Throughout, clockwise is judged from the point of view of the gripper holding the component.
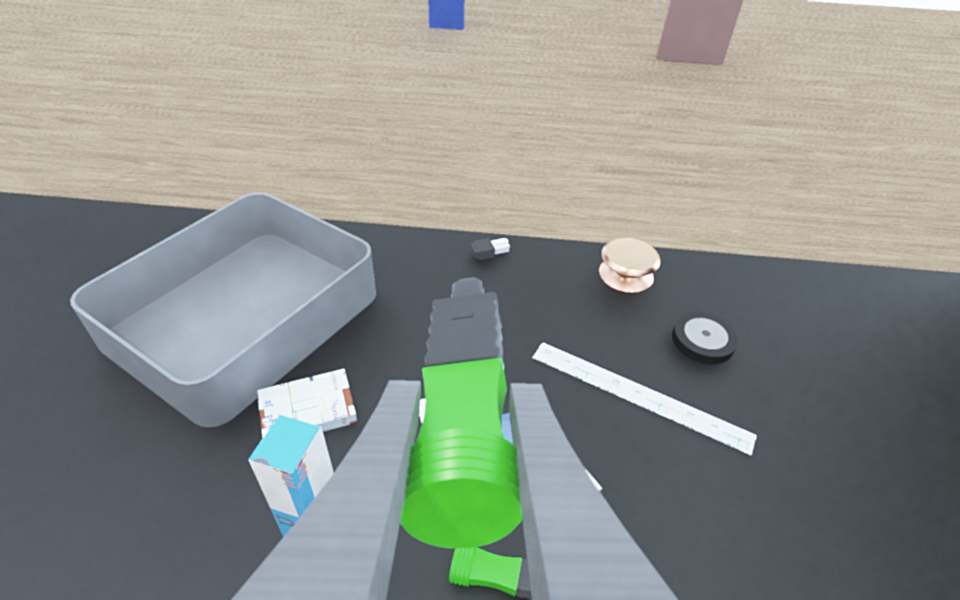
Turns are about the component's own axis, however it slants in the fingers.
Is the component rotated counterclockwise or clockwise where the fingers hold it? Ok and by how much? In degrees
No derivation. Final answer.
counterclockwise, 11°

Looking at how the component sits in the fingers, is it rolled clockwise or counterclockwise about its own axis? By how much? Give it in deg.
counterclockwise, 11°
